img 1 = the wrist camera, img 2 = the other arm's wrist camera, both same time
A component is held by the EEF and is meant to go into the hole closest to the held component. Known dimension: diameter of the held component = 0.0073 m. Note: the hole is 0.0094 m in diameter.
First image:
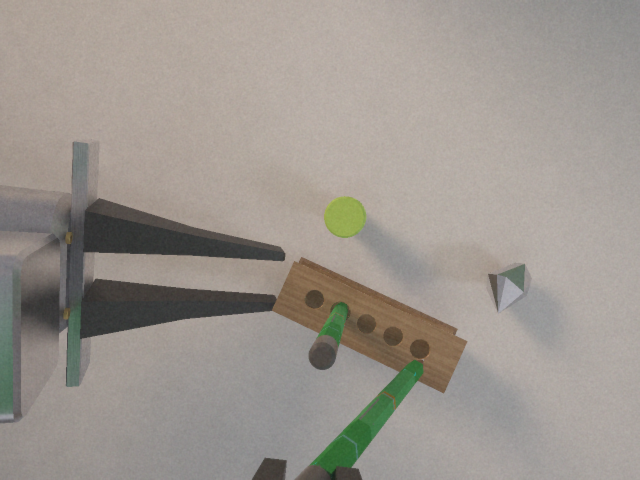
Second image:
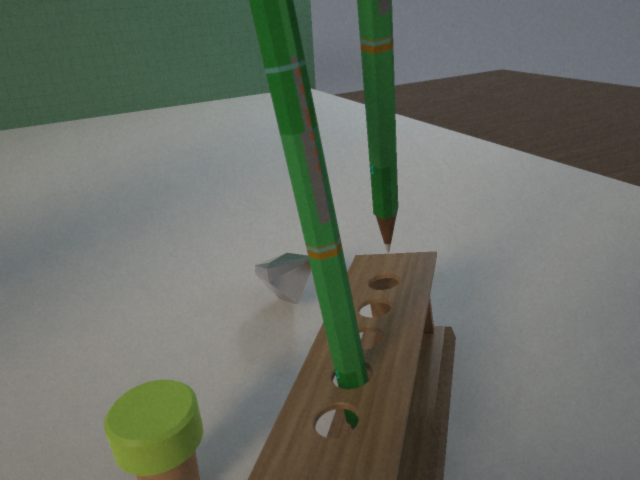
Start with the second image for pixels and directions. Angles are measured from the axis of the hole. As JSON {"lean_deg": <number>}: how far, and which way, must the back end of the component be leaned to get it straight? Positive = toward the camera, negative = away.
{"lean_deg": -19}
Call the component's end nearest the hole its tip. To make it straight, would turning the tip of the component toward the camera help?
Yes
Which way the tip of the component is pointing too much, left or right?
It points too much to the left.
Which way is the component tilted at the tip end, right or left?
Left
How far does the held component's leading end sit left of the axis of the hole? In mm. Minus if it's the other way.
-2.7
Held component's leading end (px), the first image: (422, 359)
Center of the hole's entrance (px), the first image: (420, 349)
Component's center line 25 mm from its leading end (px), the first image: (410, 373)
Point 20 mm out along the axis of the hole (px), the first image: (426, 359)
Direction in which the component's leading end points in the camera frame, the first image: [0.42, 0.04, 0.91]
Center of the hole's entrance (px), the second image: (383, 281)
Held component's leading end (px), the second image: (388, 251)
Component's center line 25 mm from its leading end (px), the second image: (384, 183)
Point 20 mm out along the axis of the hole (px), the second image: (373, 221)
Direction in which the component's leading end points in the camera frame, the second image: [0.13, 0.72, 0.69]
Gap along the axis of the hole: 9.5 mm
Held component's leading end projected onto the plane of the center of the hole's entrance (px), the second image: (392, 279)
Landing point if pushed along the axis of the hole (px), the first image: (420, 355)
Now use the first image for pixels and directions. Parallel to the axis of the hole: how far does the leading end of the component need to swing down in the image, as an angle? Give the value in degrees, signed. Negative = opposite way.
1
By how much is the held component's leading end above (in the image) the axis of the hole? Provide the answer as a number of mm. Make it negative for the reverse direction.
-2.7
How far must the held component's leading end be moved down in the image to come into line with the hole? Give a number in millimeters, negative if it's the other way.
-2.7
